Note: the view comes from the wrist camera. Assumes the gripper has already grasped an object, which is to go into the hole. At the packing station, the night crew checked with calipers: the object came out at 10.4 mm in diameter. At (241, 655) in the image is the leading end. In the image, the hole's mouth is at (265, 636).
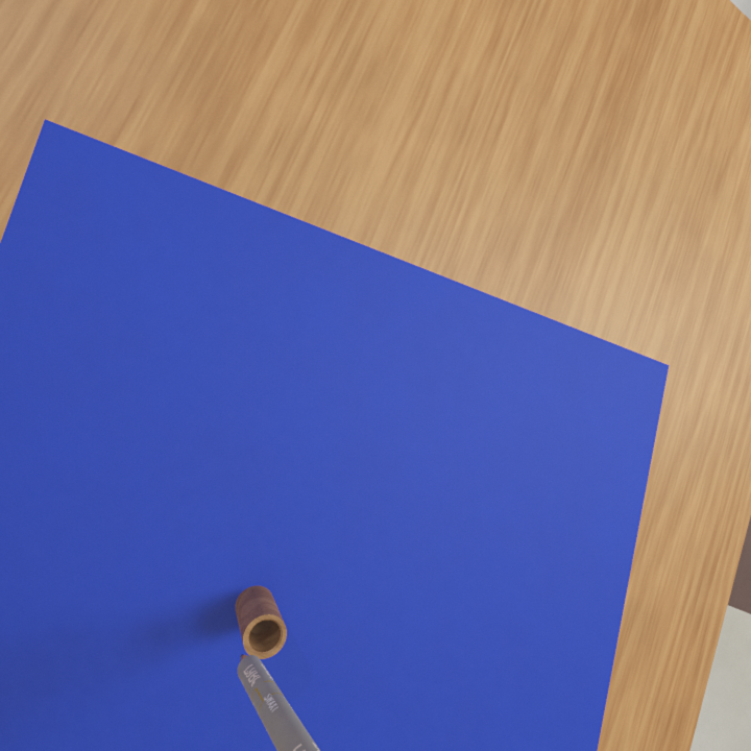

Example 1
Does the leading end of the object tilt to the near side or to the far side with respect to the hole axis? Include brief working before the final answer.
Leading end at (241, 655)
50 mm back along its center line: (271, 705)
If it were straight, that would be at (256, 722)
The difference has a component of 8.8 px to the near side
At about 2.62 px/mm, that's 8.8 / 2.62 = 3.4 mm
Its tail end leans asin(3.4 / 50) = 4° that way, so its leading end points to the far side
=> far side
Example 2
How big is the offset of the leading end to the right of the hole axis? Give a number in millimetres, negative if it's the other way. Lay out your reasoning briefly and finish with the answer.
Leading end at (241, 655), hole at (265, 636)
Gap along the axis ≈ 9.2 mm
Pushed straight in, it lands at (239, 645)
Its miss has a component of 27.1 px left
Scale that way ≈ 2.26 px/mm
Offset = 27.1 / 2.26 = 12.0 mm
=> -12.0
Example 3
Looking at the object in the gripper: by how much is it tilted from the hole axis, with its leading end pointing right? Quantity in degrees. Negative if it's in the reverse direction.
-7
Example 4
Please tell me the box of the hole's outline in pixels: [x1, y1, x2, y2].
[249, 620, 280, 653]
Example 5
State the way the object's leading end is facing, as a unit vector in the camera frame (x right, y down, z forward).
[-0.45, 0.12, 0.89]
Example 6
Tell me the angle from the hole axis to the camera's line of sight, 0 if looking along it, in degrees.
27
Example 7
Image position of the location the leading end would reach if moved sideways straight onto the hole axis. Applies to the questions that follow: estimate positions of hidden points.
(268, 645)
